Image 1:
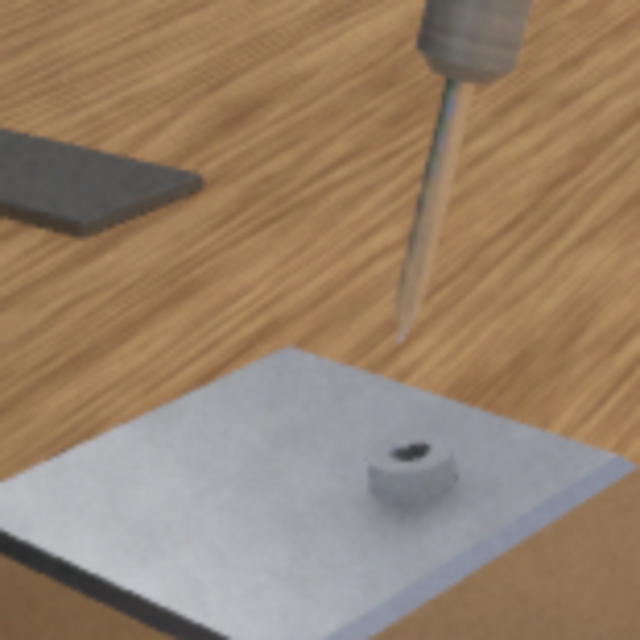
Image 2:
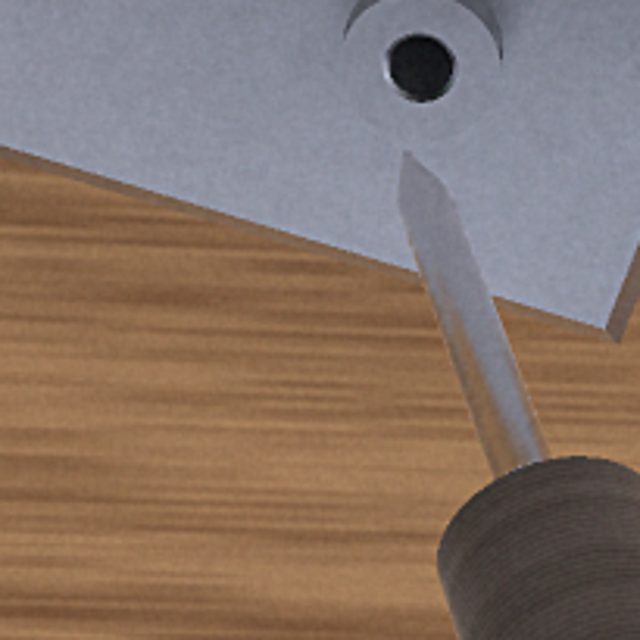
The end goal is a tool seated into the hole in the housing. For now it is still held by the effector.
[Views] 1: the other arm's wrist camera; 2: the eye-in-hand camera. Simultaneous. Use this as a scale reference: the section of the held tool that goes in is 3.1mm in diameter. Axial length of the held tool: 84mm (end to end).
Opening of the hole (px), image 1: (410, 451)
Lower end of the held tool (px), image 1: (398, 342)
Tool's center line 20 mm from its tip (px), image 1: (440, 165)
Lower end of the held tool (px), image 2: (406, 153)
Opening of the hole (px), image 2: (420, 68)
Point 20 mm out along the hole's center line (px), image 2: (399, 199)
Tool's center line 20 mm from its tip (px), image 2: (491, 382)
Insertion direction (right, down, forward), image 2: [-0.09, -0.44, 0.90]
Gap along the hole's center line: 13.2 mm
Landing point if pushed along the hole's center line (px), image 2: (419, 70)
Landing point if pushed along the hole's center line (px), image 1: (411, 451)
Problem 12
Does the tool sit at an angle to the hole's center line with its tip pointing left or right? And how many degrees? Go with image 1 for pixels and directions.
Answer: 19° left
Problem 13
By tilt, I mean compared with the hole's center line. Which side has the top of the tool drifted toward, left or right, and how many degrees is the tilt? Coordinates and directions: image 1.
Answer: Right, 19°
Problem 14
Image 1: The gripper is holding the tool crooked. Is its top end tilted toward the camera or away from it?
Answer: away
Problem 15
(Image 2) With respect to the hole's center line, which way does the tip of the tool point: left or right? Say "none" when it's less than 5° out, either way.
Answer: Left
